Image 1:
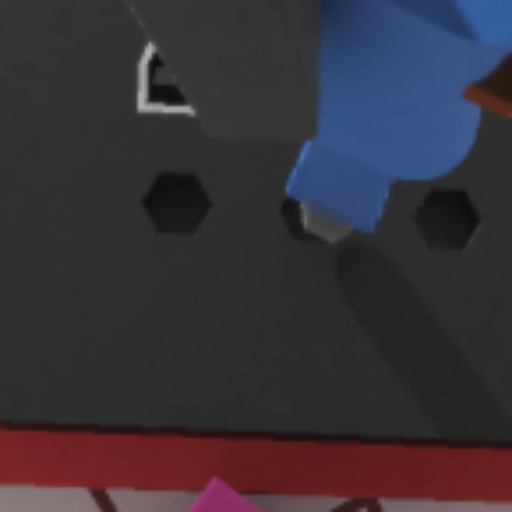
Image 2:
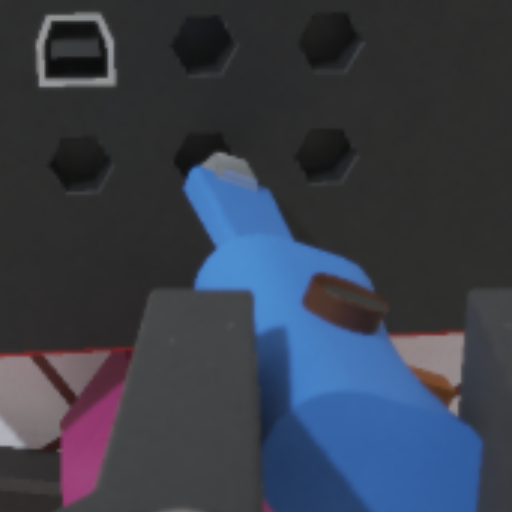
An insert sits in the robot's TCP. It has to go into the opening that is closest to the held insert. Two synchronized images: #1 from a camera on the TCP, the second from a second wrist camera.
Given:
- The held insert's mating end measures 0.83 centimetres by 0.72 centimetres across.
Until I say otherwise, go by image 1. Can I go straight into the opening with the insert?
No. Swing the insert's tail end 2° left, pivoting on its tip. Twist it 22° counterclockwise, as seen from its tail end. Move the insert 1.6 mm left and 1.1 mm up in the image. Then slide it straight in.
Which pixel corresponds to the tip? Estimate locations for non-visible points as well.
(328, 213)
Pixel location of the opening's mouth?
(314, 211)
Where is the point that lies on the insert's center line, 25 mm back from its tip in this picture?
(352, 156)
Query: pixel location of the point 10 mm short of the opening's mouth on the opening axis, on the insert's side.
(318, 192)
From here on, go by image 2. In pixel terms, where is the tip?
(219, 177)
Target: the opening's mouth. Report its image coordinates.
(205, 161)
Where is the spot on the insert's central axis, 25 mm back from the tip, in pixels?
(251, 237)
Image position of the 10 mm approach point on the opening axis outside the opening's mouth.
(213, 184)
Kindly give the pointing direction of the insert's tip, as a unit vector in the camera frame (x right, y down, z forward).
[-0.16, -0.43, 0.89]
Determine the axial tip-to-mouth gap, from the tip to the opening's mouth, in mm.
3.9
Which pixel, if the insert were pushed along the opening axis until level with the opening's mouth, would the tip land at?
(216, 168)
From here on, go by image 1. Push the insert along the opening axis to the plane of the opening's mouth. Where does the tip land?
(327, 220)
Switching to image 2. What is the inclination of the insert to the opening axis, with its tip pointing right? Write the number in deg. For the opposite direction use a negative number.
-3
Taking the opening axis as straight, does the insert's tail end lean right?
yes
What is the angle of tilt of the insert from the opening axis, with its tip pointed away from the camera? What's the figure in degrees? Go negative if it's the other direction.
1
